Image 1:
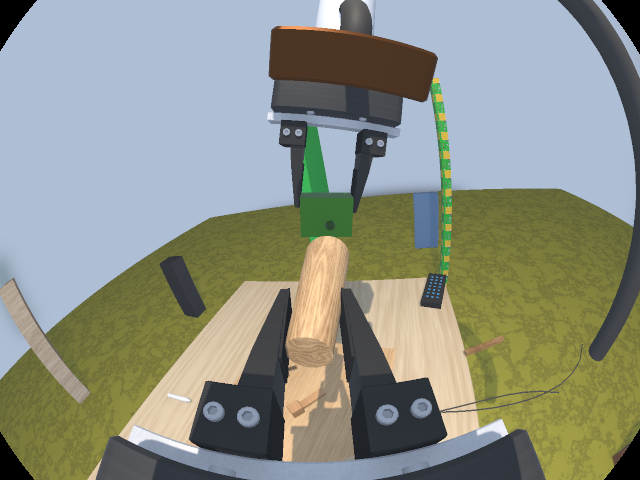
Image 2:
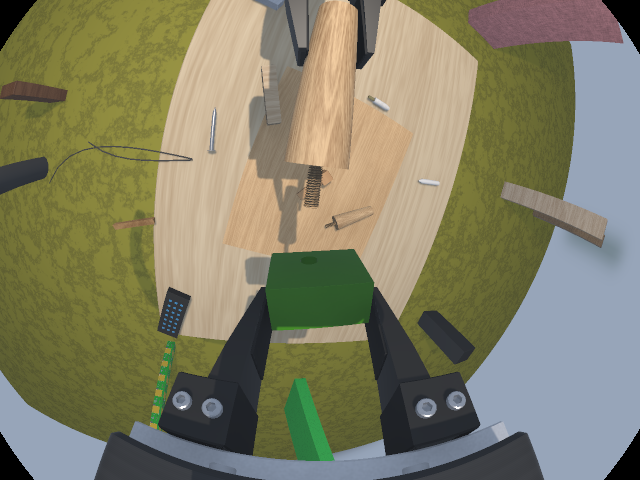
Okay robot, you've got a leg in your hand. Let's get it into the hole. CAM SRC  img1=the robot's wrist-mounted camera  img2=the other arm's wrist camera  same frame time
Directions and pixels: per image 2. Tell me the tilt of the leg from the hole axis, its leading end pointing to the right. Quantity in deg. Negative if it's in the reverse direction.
-8

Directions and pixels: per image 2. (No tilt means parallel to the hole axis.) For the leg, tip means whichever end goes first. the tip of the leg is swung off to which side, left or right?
left

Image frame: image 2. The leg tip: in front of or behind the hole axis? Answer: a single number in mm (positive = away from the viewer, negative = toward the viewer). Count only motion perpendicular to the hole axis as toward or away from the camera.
4.6

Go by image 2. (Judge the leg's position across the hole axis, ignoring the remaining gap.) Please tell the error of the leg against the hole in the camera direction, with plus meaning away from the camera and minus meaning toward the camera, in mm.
+4.6 mm

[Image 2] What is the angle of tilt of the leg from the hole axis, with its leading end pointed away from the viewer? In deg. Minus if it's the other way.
-1
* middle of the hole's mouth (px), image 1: [330, 225]
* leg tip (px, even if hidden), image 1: [329, 243]
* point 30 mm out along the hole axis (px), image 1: [333, 243]
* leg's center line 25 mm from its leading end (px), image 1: [325, 264]
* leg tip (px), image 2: [310, 206]
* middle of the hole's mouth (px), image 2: [309, 260]
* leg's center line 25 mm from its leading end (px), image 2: [319, 140]
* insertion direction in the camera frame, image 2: [0.01, 0.93, 0.37]
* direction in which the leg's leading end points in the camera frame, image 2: [-0.13, 0.93, 0.35]
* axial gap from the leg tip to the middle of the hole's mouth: 20.2 mm
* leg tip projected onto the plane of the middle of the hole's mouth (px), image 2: [312, 255]
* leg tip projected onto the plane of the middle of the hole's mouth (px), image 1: [327, 231]

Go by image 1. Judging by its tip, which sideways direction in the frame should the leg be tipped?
Left

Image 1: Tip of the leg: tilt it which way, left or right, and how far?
8° to the left
